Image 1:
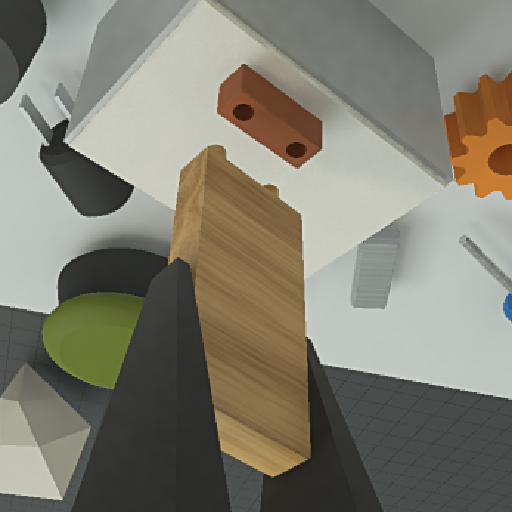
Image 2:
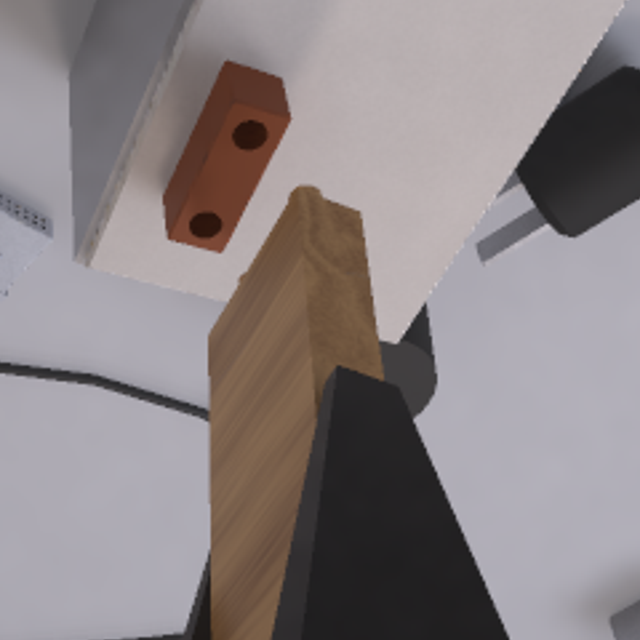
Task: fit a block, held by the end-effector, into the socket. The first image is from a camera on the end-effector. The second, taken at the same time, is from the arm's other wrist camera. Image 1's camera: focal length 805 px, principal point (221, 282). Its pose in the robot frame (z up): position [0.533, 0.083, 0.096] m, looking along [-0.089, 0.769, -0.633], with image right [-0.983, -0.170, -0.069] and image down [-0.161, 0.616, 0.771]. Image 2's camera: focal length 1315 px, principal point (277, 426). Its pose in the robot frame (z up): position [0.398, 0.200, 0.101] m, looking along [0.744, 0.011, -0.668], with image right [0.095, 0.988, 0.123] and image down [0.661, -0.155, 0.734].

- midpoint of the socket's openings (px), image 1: (270, 131)
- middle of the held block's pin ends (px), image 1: (243, 171)
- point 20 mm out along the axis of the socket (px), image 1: (267, 193)
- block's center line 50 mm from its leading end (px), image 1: (236, 342)
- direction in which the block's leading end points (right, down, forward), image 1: [0.04, -0.72, 0.69]
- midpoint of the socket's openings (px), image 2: (227, 181)
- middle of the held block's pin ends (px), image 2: (278, 239)
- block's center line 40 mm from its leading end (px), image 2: (293, 457)
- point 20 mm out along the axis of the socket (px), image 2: (242, 276)
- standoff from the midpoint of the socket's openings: 8.2 mm
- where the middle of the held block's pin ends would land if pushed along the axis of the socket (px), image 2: (271, 202)
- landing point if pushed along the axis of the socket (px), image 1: (245, 147)

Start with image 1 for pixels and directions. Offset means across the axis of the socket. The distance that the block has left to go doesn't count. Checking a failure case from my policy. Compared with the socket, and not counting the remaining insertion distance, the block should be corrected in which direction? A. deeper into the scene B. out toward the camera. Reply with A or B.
B

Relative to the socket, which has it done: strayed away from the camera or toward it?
away

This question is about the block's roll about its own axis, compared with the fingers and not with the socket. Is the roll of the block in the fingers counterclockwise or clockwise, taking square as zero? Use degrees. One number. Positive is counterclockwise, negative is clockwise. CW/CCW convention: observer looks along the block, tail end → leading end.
0

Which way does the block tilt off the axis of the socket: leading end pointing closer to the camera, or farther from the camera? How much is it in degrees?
farther, 4°

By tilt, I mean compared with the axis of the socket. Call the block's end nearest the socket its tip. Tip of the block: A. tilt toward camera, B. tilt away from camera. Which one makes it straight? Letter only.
A

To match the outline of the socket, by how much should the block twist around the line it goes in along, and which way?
Anticlockwise, 2°.

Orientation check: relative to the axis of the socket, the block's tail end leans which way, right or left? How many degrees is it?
right, 1°

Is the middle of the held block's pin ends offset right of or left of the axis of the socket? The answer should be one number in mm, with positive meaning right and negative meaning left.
-5.6

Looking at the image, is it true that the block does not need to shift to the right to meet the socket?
No
